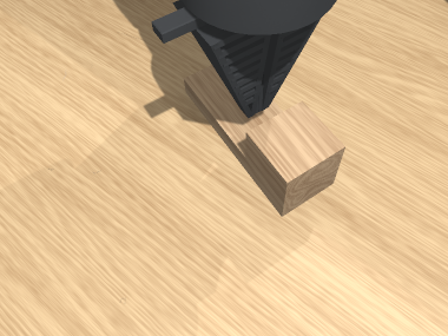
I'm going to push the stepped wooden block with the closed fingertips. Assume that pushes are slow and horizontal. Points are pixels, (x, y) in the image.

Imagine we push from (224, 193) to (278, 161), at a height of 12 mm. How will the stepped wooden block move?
It slides, and turns counterclockwise by about 25° (seen from above).
